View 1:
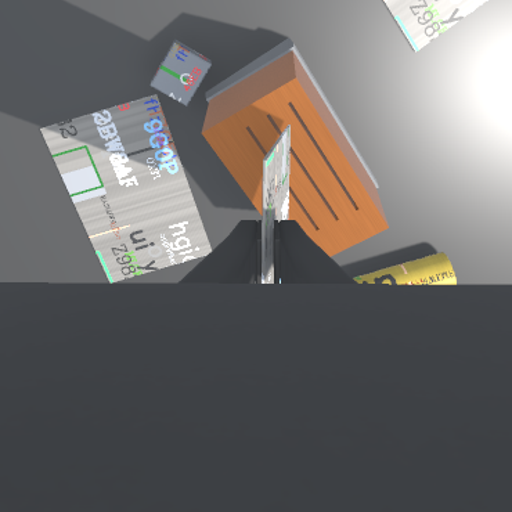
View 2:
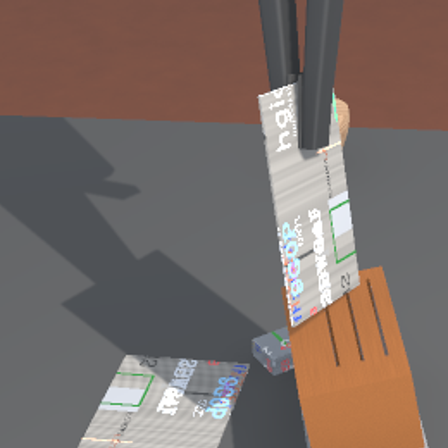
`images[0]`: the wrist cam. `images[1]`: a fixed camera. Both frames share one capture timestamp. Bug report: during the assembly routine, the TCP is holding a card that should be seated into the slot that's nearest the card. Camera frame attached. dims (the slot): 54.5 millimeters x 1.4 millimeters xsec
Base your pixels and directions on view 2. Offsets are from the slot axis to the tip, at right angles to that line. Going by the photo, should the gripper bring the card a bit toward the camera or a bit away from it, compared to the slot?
A bit away from the camera, 1.2 mm.

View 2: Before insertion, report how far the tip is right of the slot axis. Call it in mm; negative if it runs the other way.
0.7

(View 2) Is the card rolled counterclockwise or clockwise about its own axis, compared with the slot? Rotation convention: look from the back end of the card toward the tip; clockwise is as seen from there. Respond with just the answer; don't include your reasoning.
Clockwise

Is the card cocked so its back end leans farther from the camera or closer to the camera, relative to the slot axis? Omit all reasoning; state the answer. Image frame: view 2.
Farther

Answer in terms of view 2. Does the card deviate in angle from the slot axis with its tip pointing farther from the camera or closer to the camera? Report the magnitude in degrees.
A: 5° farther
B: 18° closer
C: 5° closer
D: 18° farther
B

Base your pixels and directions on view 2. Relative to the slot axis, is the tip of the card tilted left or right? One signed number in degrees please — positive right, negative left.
-4

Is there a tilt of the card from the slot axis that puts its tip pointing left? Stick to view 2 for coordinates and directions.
Yes
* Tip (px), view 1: (287, 195)
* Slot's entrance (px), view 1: (284, 180)
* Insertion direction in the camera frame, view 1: [0.01, -0.47, 0.88]
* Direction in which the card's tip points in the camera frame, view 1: [0.11, -0.19, 0.98]
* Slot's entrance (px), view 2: (329, 325)
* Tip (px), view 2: (327, 305)
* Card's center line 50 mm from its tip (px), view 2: (309, 178)
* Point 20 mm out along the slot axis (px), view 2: (320, 283)
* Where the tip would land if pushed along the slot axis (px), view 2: (332, 327)
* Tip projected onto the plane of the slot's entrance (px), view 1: (287, 182)
